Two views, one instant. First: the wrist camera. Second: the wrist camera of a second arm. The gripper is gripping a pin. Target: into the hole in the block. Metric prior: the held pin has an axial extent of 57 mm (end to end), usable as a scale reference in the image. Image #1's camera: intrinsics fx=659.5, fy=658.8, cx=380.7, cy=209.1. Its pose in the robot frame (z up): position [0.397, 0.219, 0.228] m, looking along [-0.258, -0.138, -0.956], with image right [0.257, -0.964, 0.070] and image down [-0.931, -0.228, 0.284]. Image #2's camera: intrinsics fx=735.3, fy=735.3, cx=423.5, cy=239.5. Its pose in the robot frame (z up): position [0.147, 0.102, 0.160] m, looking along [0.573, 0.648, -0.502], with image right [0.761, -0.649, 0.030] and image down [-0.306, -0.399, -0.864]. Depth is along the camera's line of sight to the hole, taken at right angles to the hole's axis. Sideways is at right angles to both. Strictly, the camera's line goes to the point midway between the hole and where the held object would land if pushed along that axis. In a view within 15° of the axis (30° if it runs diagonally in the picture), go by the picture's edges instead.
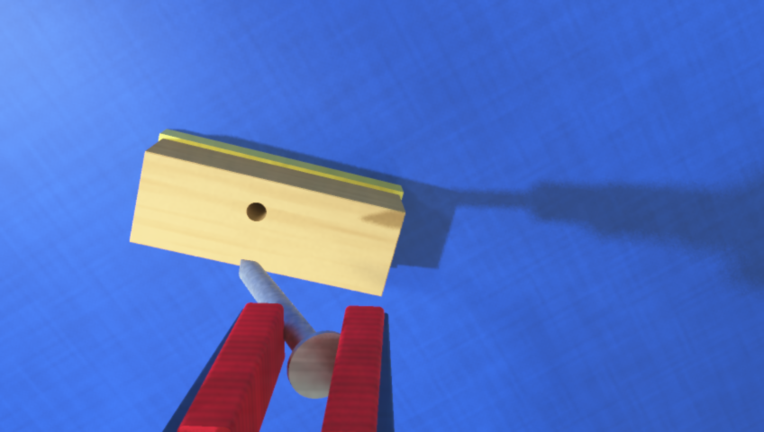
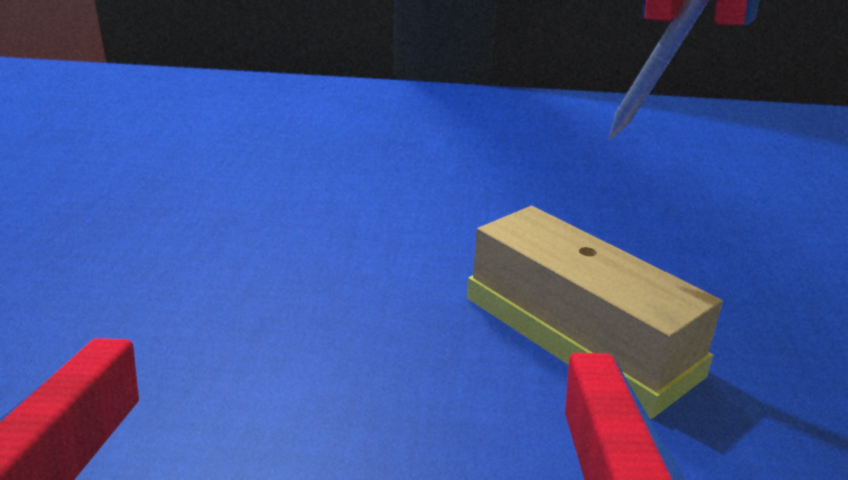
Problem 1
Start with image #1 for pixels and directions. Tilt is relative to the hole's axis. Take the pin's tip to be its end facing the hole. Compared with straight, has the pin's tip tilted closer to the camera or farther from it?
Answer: Farther from the camera.
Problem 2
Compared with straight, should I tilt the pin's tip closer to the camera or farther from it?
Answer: Closer to the camera.
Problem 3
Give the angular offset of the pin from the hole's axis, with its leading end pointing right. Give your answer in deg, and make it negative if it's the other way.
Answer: -19
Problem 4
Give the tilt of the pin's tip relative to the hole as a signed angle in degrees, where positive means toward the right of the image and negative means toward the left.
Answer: -19°
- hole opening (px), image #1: (256, 211)
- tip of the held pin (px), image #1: (242, 260)
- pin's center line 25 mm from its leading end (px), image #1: (270, 297)
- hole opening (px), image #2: (587, 251)
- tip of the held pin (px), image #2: (609, 138)
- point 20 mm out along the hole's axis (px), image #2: (596, 200)
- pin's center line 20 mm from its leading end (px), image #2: (642, 86)
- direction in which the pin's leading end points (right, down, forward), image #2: [-0.33, 0.70, 0.64]
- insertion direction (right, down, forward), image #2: [-0.03, 0.86, 0.50]
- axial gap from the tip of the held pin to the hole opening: 4.19 cm
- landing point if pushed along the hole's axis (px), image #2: (590, 252)
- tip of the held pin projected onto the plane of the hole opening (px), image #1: (259, 211)
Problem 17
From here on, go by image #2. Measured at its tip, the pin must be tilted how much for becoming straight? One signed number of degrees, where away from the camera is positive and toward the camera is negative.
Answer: -7°
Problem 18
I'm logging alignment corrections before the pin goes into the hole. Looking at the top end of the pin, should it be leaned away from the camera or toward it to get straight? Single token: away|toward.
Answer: away
